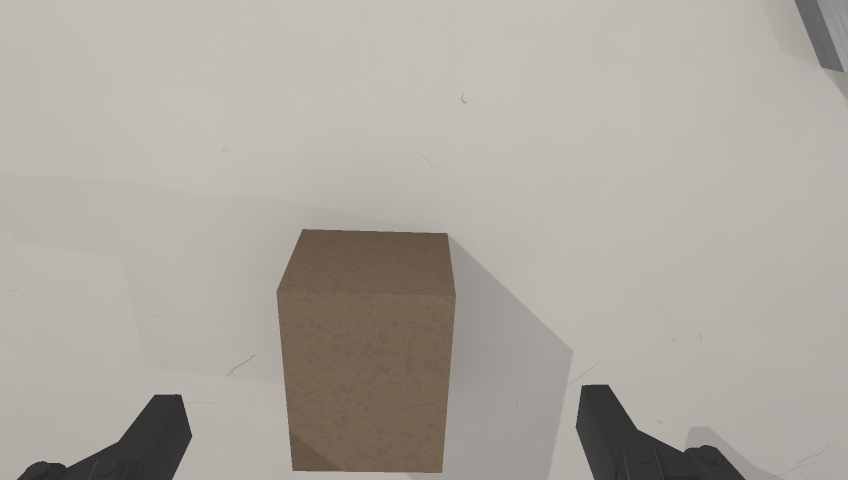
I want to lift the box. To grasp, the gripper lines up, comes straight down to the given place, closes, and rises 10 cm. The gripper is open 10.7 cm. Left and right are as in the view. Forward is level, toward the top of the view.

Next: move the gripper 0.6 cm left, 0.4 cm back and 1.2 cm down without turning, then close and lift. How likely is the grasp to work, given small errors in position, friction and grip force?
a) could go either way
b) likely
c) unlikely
a

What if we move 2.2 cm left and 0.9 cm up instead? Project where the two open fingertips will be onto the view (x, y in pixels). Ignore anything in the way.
(89, 441) and (503, 431)

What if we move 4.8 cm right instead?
(364, 413) and (752, 404)

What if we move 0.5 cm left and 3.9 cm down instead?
(213, 332) and (531, 325)

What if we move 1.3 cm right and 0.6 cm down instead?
(239, 400) and (616, 391)

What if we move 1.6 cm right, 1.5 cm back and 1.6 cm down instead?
(266, 413) and (608, 405)

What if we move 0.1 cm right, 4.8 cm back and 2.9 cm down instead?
(244, 456) and (542, 449)
